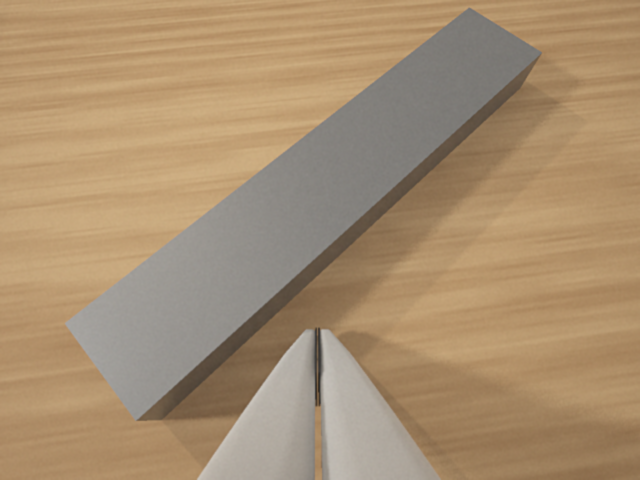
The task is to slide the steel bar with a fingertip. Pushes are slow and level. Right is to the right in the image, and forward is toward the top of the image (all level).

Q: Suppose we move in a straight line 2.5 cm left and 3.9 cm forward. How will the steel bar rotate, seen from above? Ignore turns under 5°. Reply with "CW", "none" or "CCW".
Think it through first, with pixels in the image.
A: The push goes from [317, 342] to [248, 234].
In the image, it goes mostly up.
The center of mass is at [339, 181]. Projected to the push's height, it's at [338, 188].
The push's line passes left of the center of mass.
Pushing up, left of the center of mass, turns it clockwise.
Answer: CW

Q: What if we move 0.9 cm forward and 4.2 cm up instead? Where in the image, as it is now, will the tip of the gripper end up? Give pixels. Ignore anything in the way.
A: [317, 275]
